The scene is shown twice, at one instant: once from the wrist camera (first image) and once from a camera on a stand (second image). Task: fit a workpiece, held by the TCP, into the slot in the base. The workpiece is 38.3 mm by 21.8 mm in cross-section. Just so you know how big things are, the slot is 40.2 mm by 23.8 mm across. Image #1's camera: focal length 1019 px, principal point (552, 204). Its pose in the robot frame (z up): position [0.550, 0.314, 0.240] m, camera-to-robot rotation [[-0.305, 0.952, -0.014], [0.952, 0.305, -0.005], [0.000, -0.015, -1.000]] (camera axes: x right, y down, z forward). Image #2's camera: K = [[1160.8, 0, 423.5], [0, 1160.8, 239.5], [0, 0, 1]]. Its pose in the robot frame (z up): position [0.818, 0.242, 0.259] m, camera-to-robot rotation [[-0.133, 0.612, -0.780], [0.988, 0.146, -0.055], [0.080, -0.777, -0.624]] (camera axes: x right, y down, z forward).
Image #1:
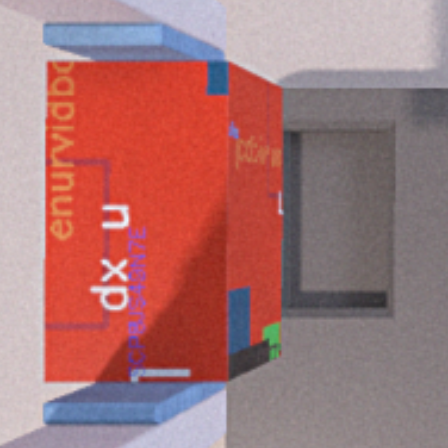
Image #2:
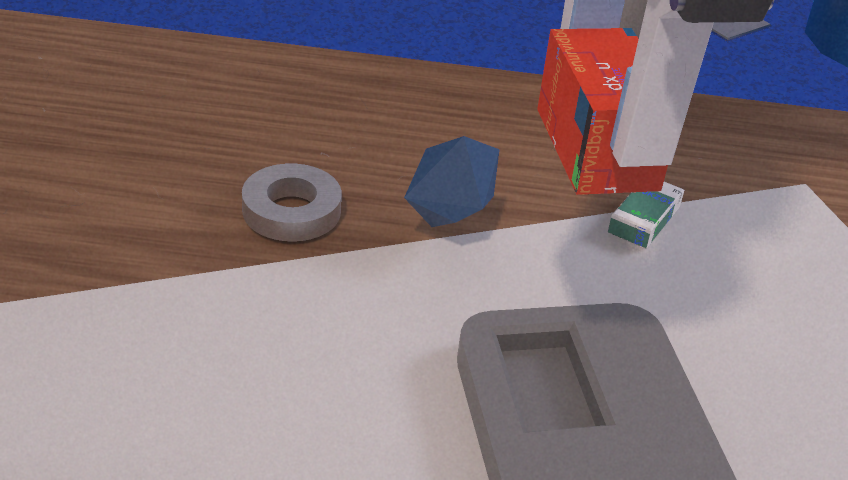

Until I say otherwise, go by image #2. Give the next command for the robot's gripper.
It's lined up and straight, so guide it straight in.
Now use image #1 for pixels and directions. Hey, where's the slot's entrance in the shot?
(332, 219)
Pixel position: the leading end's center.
(205, 221)
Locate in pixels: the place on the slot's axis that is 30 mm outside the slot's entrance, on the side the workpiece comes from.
(299, 218)
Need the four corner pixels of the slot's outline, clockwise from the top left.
(280, 129), (386, 129), (385, 309), (279, 309)
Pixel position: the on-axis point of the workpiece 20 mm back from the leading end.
(150, 221)
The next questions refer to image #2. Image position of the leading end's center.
(596, 148)
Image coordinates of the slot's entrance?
(550, 373)
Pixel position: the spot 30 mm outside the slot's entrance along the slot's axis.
(565, 299)
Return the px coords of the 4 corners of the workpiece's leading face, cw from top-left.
(537, 109), (614, 107), (661, 191), (576, 195)
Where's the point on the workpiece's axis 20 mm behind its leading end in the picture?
(610, 81)
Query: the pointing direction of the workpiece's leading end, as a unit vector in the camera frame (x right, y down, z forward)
[-0.08, 0.78, 0.62]
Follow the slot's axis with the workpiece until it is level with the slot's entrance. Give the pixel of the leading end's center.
(549, 374)
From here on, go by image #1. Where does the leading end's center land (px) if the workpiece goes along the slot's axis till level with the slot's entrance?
(331, 220)
